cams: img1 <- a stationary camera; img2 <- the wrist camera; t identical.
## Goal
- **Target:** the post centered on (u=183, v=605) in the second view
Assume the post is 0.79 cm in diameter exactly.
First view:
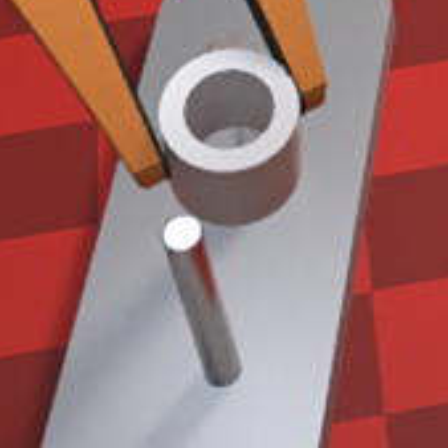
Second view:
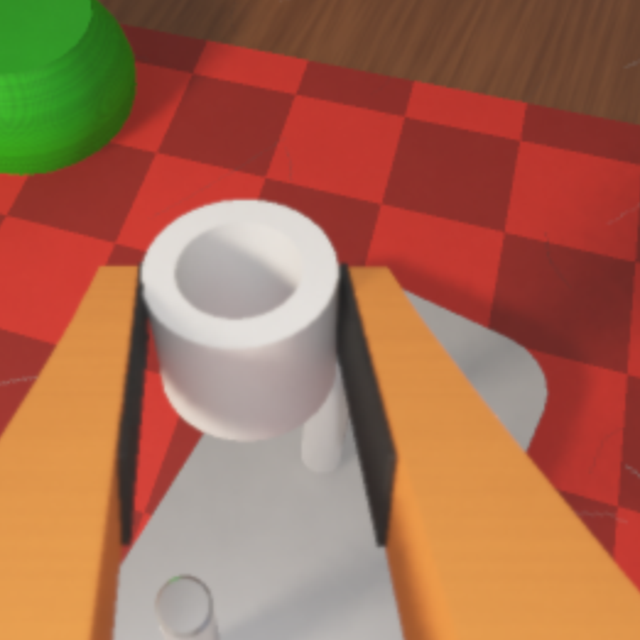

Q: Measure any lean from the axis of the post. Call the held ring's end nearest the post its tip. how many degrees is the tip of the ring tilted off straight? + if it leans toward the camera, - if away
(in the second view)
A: +10°
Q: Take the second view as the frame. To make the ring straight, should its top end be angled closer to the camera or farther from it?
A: It should be angled closer to the camera.
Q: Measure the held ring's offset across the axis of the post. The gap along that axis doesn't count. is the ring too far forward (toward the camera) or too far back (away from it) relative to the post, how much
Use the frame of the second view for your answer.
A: too far back, 32 mm
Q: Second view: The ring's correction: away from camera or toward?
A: Toward the camera.
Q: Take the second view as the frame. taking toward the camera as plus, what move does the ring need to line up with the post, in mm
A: +32 mm
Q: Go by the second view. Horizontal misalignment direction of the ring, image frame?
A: right
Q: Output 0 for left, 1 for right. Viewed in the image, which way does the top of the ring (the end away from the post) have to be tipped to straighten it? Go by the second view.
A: 1
